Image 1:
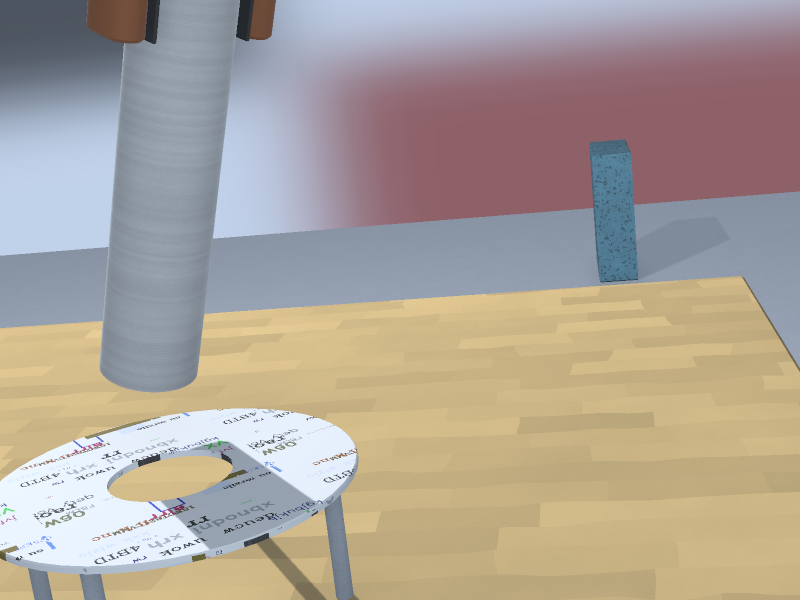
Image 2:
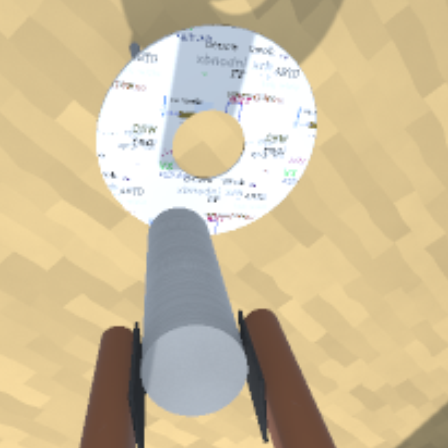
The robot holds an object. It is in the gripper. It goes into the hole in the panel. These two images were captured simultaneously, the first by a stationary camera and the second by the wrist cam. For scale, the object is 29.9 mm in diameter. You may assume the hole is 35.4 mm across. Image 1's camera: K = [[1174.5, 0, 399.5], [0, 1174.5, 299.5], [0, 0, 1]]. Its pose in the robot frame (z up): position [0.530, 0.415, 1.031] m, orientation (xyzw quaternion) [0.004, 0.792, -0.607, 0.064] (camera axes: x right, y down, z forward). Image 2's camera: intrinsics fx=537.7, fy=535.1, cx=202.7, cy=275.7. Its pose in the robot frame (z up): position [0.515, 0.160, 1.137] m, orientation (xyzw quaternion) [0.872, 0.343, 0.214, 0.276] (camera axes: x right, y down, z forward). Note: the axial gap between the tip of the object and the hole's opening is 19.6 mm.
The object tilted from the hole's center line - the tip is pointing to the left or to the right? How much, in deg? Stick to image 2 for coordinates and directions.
1° right
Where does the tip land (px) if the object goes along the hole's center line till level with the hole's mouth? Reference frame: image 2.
(173, 215)
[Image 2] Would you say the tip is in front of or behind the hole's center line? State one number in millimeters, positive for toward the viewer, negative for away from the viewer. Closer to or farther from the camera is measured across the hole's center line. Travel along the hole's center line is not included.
-30.6
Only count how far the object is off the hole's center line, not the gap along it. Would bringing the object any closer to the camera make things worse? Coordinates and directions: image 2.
No
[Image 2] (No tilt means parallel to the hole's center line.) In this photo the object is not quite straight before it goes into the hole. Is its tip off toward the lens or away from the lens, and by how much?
Away from the lens, 18°
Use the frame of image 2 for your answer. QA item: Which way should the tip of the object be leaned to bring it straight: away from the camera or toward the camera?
The tip should be leaned 18° toward the camera.
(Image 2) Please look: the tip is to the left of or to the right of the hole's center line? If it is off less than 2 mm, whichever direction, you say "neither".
Left
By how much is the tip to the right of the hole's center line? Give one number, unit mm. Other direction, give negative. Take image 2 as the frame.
-27.7
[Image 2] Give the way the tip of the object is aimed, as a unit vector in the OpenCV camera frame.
[-0.08, -0.38, 0.92]
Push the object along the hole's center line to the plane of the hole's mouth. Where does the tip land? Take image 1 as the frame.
(158, 427)
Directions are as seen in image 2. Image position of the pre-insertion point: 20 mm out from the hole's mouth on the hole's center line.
(217, 166)
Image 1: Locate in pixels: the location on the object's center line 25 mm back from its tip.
(155, 295)
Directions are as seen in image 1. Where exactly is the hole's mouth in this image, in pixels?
(170, 474)
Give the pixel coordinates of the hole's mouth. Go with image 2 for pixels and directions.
(209, 146)
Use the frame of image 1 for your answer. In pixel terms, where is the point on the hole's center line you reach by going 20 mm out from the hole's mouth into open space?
(159, 407)
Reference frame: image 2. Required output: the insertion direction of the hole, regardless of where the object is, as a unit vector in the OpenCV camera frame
[-0.18, -0.63, 0.76]
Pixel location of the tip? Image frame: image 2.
(178, 237)
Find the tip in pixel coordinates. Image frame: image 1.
(148, 368)
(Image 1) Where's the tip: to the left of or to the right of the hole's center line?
Left
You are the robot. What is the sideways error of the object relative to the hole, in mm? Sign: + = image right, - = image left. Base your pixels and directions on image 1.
-1.1 mm
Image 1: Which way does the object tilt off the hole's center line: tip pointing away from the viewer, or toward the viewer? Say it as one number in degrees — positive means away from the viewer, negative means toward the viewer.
13
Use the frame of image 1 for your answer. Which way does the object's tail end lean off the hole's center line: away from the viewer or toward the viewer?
Toward
